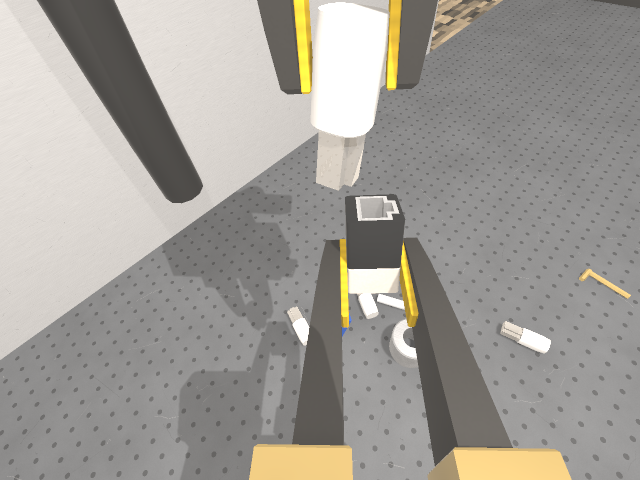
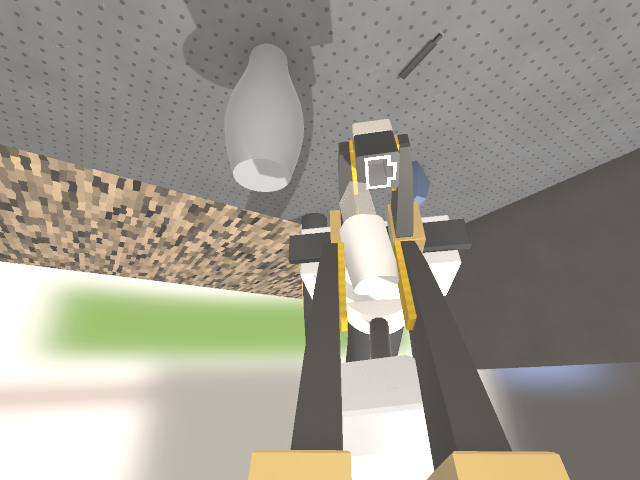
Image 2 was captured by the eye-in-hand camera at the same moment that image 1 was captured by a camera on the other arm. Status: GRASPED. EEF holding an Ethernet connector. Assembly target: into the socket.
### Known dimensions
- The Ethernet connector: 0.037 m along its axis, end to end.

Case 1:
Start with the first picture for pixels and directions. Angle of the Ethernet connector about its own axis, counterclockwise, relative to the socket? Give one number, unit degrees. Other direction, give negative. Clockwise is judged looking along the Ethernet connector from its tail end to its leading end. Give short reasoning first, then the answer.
Across its leading end, its midline runs from x=321, y=171 to x=351, y=181
Matched to the socket, that would run from x=320, y=175 to x=352, y=177
So it's rolled about 24° clockwise
Answer: -24

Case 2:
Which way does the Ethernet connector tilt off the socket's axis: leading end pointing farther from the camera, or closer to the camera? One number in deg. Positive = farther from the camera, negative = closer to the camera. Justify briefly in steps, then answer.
If it were straight, the Ethernet connector would be seen about 67° from end-on
It's seen about 56° from end-on
Its tail end leans 67 - 56 = 11° closer to the camera, so its leading end points farther from the camera
Answer: 11

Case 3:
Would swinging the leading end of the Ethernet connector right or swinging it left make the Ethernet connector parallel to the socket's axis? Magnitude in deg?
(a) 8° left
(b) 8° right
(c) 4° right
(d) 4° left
b
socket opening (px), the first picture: x=372, y=207
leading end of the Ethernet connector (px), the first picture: x=336, y=176
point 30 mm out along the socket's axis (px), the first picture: x=376, y=95
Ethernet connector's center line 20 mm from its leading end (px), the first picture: x=344, y=102
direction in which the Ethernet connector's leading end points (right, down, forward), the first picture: [-0.06, 0.70, 0.71]
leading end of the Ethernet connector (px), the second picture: x=352, y=193
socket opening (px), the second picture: x=377, y=172
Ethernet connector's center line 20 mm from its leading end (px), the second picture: x=364, y=238
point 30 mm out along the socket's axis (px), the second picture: x=388, y=227
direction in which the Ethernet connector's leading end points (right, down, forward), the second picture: [-0.14, -0.82, 0.56]
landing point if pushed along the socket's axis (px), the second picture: x=351, y=176
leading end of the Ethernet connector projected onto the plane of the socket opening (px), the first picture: x=337, y=209

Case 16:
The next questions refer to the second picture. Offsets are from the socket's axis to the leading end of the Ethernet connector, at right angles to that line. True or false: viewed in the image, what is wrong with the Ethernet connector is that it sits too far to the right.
False

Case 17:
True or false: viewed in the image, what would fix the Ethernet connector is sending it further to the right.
True
